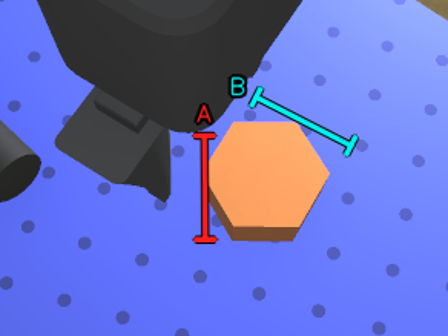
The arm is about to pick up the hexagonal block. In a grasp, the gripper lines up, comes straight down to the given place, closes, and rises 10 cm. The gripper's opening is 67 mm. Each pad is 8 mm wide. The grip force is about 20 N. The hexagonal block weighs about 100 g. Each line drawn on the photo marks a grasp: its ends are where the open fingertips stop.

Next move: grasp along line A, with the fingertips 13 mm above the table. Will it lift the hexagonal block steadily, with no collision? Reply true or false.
false
